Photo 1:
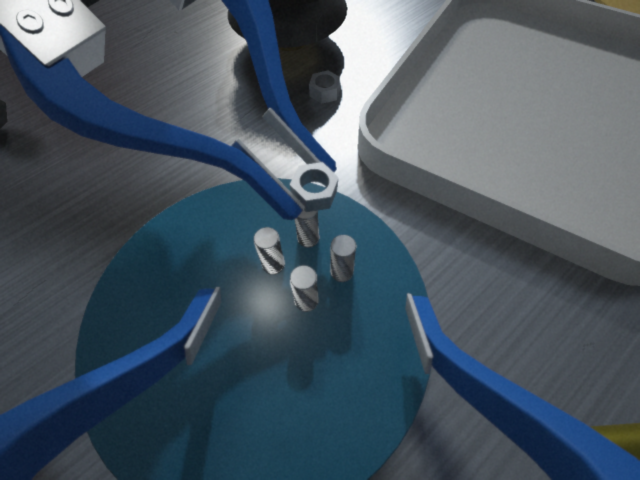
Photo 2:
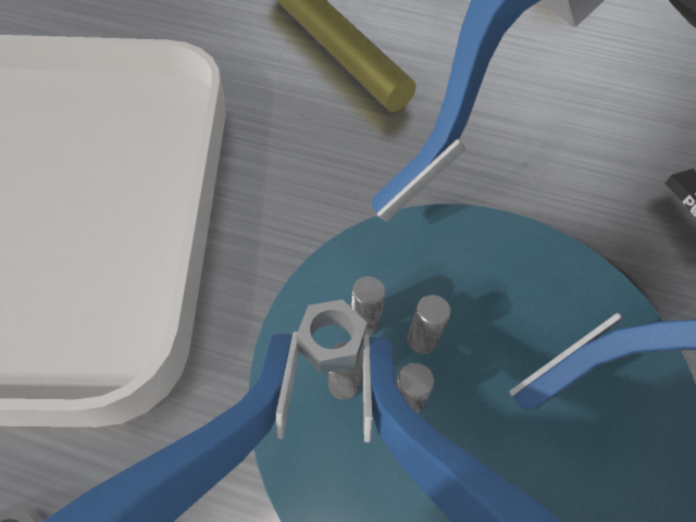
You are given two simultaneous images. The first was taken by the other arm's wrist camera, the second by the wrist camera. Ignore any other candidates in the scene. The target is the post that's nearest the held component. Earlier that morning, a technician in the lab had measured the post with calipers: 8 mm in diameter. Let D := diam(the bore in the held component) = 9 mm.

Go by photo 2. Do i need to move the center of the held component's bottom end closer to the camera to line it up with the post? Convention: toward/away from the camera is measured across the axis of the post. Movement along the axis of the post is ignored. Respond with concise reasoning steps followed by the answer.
Photo 2: leading end at [331, 343], post at [347, 357]
Photo 1: leading end at [314, 193], post at [305, 209]
Let g be the gap along the axis, d the offset away from photo 2's camera, and s the offset to the right in photo 2
s ≈ -3.7 mm
In photo 2 it looks 2.5 mm out along the axis: 0.36 g + 0.93 d + 0.04 s = 2.5
In photo 1 it looks 4.4 mm out along the axis: 0.57 g - 0.55 d - 0.62 s = 4.4
Solving: g = 4.7 mm, d = 1.0 mm
Final answer: yes
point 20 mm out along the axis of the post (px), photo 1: [301, 168]
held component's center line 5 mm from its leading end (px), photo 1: [314, 184]
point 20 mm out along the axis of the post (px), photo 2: [351, 318]
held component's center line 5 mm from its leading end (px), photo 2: [331, 333]
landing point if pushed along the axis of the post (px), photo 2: [330, 351]
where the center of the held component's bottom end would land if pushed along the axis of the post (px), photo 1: [314, 202]
